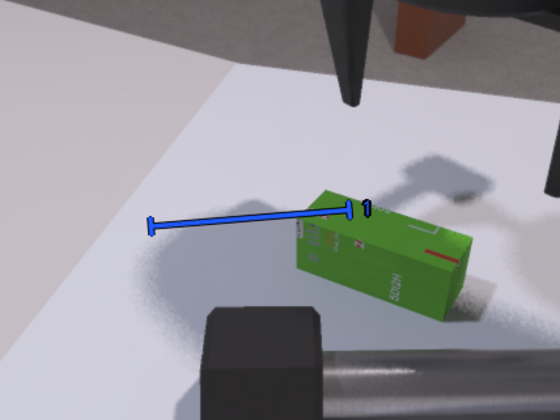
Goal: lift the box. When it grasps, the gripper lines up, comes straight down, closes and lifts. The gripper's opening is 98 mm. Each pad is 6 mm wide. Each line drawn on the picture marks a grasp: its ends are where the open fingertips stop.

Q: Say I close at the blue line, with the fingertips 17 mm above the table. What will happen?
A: A finger catches its edge, and pushes it aside.
